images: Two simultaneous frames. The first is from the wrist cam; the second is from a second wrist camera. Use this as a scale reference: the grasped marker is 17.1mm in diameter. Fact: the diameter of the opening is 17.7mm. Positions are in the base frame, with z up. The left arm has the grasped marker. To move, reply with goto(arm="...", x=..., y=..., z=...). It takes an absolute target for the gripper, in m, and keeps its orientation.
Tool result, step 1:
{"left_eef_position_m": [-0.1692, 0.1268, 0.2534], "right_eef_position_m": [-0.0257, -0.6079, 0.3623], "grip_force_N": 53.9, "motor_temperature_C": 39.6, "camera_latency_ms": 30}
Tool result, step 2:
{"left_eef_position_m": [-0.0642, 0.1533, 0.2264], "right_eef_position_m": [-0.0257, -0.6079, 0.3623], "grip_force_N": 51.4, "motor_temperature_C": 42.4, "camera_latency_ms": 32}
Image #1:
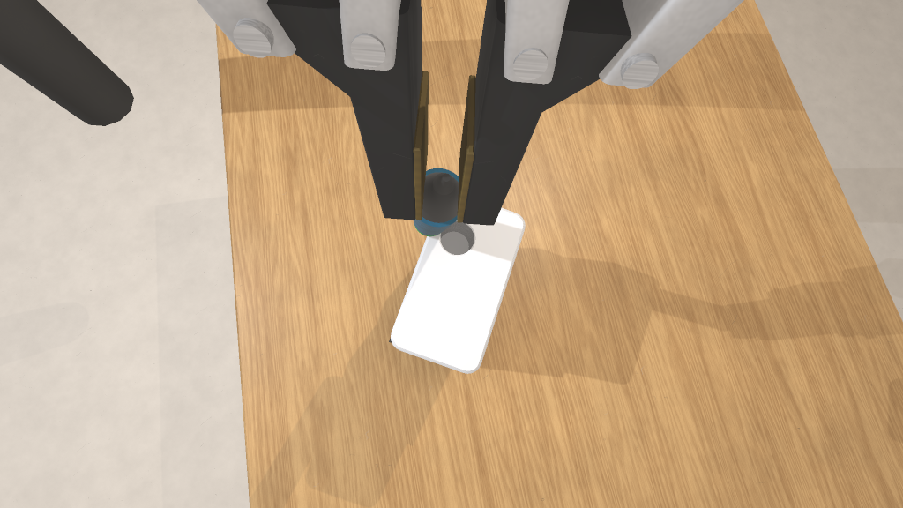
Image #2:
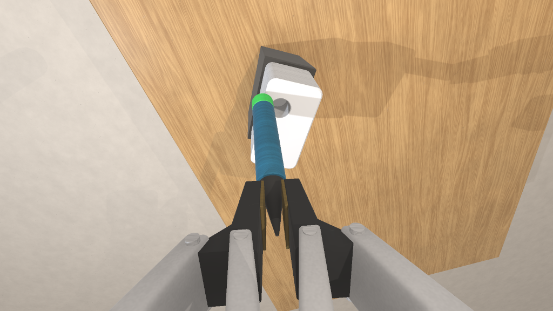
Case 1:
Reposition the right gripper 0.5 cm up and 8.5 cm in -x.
goto(arm="right", x=-0.1107, y=-0.6079, z=0.3673)
